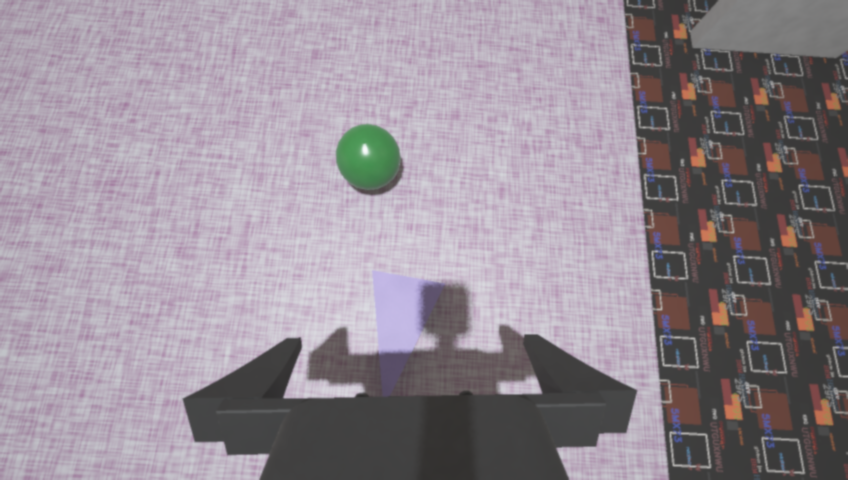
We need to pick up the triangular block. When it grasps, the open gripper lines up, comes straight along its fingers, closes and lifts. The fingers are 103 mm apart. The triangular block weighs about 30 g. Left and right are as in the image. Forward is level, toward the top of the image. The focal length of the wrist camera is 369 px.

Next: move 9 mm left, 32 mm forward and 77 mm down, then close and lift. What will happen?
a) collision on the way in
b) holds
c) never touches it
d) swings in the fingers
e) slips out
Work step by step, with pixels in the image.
Open fingertips: [326, 291] and [476, 289]
Their height above the table: 17 mm
Way in: clear.
Between the pads: nothing. They close 1 mm short of it.
Answer: c

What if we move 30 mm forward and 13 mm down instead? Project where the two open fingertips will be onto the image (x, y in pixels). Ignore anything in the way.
[314, 280] and [512, 278]

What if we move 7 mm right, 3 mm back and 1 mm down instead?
[317, 348] and [538, 345]

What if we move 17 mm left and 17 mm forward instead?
[268, 305] and [486, 303]

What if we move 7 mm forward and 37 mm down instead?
[322, 327] and [503, 325]
